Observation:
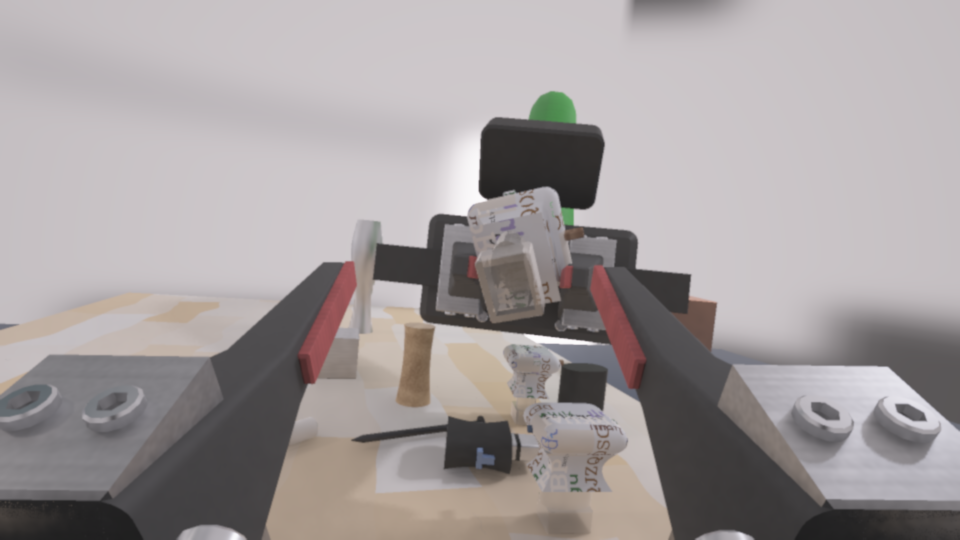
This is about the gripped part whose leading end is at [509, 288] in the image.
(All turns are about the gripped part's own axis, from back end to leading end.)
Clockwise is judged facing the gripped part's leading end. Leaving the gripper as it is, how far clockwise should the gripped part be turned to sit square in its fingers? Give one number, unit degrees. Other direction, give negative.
17.6
